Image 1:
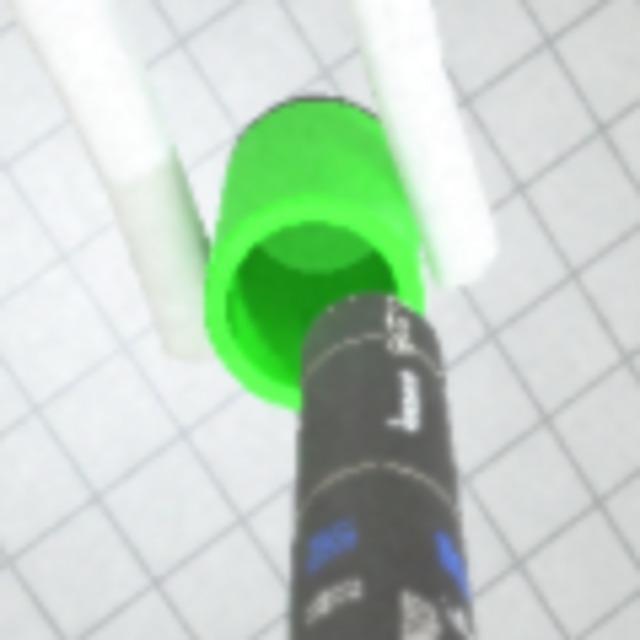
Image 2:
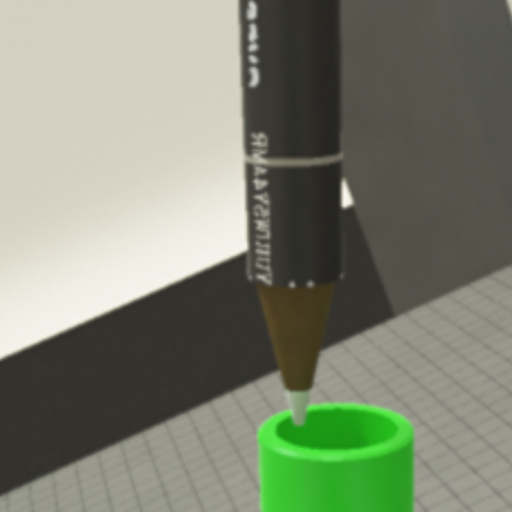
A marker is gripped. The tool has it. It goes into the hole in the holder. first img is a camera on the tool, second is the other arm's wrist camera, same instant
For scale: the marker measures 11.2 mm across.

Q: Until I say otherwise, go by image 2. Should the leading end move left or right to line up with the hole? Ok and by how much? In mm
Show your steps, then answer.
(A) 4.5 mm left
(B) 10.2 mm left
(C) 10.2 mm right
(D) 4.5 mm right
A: Leading end at [299, 423], hole at [336, 428]
Gap along the axis ≈ 0.2 mm
Pushed straight in, it lands at [299, 425]
Its miss has a component of 37.0 px left
Scale that way ≈ 8.27 px/mm
Offset = 37.0 / 8.27 = 4.5 mm
=> D
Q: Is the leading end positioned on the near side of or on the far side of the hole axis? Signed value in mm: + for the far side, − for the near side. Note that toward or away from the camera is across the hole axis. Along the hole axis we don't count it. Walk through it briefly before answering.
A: Image 2: leading end at [299, 423], hole at [336, 428]
Image 1: leading end at [369, 306], hole at [314, 306]
Let g be the gap along the axis, d the offset away from image 2's camera, and s the offset to the right in image 2
s ≈ -4.5 mm
In image 2 it looks 0.6 mm out along the axis: 0.94 g + 0.35 d + 0.01 s = 0.6
In image 1 it looks -0.2 mm out along the axis: 0.24 g + 0.91 d + 0.35 s = -0.2
Solving: g = 0.1 mm, d = 1.5 mm
=> 1.5
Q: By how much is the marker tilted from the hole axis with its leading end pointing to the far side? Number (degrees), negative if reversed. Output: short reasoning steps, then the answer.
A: If it were straight, the marker would be seen about 70° from end-on
It's seen about 70° from end-on
Its rear end leans 70 - 70 = 0°
=> 0
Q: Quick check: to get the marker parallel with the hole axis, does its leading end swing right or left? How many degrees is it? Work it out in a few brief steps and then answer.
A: Leading end at [299, 423]
30 mm back along its center line: [293, 176]
If it were straight, that would be at [293, 176]
The difference has a component of 0.0 px left
At about 8.78 px/mm, that's 0.0 / 8.78 = 0.0 mm
Its rear end leans asin(0.0 / 30) = 0° that way
=> 0°
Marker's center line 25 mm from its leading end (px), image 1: [372, 384]
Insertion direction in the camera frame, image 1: [-0.01, -0.27, 0.96]
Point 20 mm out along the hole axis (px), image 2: [334, 266]
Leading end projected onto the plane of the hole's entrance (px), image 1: [369, 306]
